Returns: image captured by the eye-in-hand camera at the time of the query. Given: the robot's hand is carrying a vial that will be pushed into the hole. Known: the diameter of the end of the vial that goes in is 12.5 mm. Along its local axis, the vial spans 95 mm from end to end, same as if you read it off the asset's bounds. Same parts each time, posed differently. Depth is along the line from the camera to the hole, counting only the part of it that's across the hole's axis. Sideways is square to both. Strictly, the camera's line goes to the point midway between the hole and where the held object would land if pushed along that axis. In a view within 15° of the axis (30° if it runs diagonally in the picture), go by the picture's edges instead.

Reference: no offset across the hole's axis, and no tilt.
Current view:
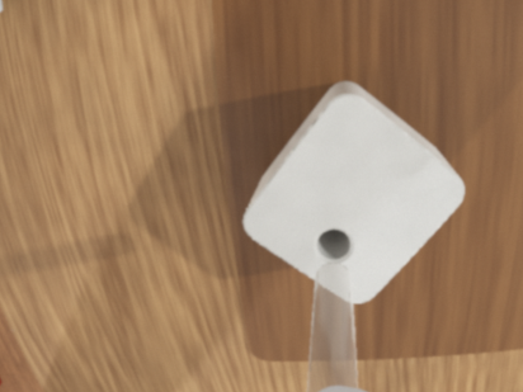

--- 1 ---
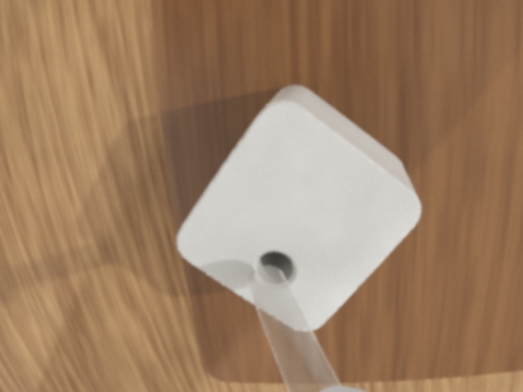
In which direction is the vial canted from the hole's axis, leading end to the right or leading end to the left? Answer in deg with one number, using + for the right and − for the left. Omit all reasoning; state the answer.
-20

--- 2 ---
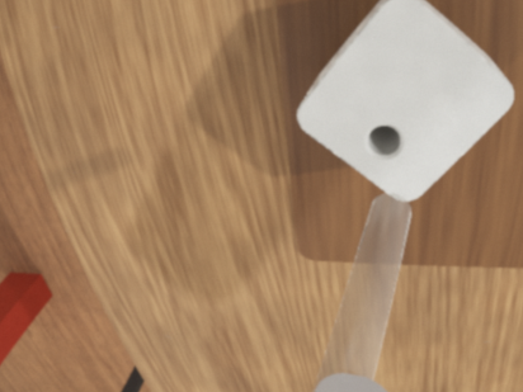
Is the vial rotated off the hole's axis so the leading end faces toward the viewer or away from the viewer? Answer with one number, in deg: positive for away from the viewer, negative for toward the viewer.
-11
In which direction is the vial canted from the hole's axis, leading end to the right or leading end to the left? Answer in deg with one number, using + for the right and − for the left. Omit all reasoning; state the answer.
+8

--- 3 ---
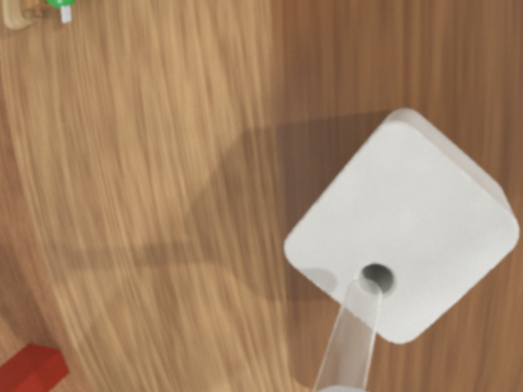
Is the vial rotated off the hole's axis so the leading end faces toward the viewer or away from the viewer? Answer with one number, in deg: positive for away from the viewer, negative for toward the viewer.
+2
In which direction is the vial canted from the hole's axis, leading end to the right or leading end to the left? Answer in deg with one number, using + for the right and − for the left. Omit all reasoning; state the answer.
-2

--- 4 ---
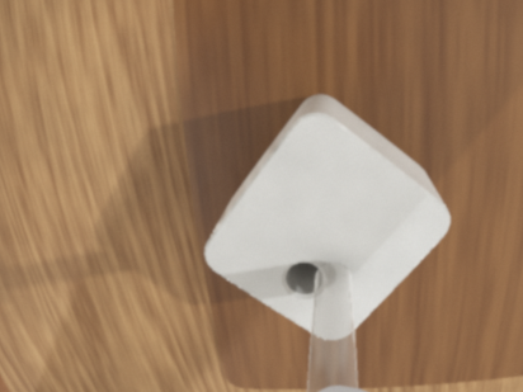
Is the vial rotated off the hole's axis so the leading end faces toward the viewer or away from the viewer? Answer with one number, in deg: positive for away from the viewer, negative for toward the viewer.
0
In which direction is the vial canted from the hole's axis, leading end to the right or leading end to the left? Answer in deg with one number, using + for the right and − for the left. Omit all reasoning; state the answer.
0

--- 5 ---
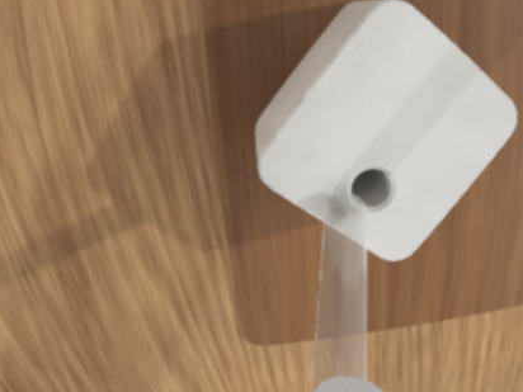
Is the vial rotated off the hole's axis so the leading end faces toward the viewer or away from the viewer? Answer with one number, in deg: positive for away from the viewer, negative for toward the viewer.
-10
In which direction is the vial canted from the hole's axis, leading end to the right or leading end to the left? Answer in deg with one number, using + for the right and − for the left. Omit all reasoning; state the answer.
+19

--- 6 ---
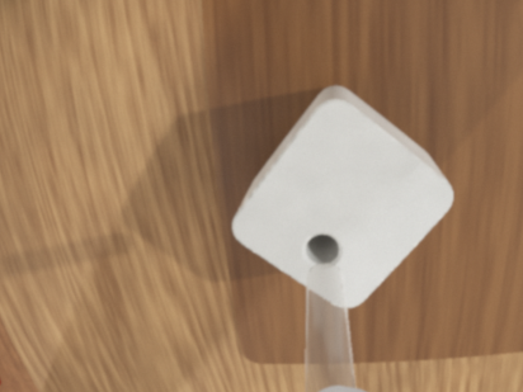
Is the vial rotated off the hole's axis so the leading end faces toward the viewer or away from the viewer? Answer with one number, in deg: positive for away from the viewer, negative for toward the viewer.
0
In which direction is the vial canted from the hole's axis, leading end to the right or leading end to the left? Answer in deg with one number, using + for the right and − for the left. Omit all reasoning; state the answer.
-3

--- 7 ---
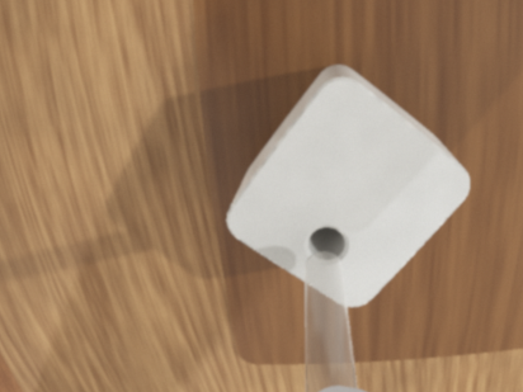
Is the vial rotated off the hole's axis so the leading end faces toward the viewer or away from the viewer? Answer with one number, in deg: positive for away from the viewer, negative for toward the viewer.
-2
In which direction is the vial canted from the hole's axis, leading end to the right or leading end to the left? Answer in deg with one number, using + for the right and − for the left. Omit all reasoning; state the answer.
-2
